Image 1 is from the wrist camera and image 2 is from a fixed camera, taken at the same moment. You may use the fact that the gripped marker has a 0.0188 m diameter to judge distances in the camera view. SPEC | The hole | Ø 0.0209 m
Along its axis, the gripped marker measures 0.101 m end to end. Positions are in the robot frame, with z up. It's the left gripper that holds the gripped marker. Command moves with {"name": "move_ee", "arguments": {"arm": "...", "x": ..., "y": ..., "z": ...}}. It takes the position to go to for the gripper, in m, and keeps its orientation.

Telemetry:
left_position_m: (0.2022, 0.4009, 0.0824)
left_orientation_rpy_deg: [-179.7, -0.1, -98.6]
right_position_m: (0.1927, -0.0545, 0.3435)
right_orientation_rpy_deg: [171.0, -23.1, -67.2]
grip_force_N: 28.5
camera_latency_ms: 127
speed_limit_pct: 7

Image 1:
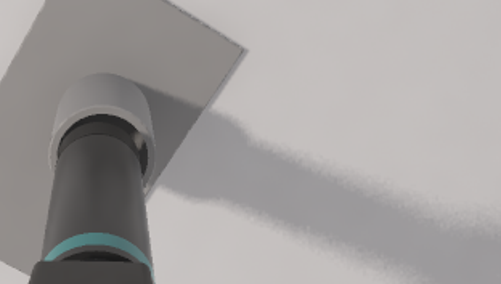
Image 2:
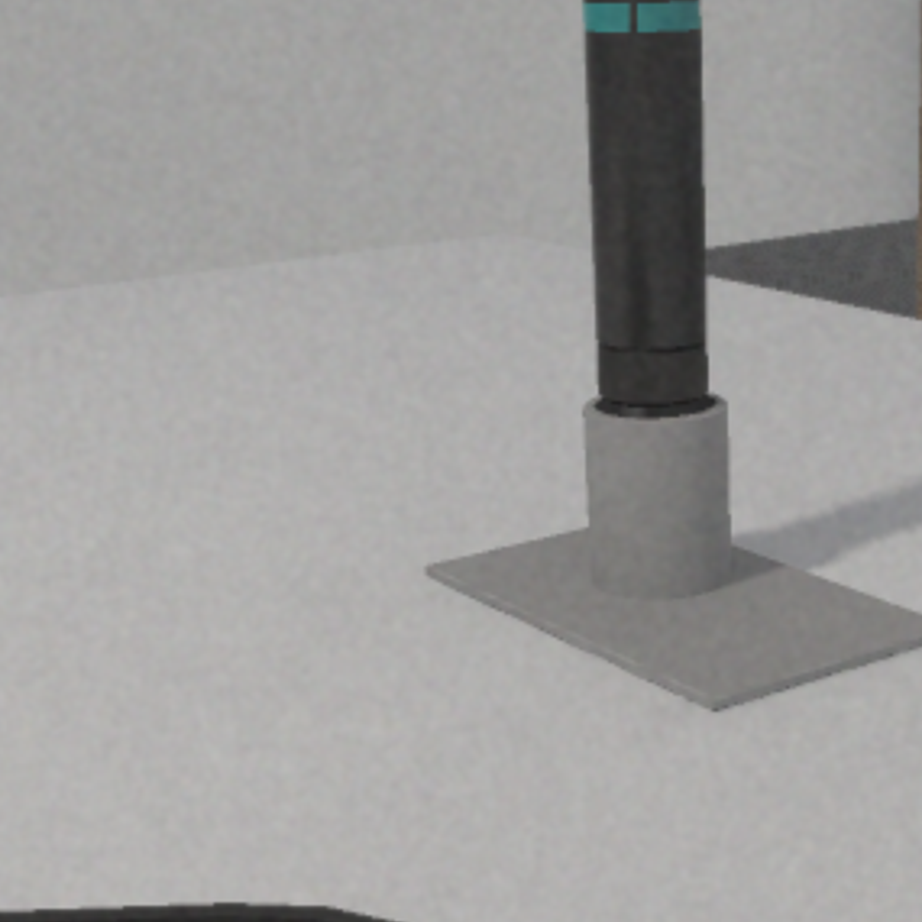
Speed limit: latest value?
7%
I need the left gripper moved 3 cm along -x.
{"name": "move_ee", "arguments": {"arm": "left", "x": 0.1722, "y": 0.4009, "z": 0.0824}}
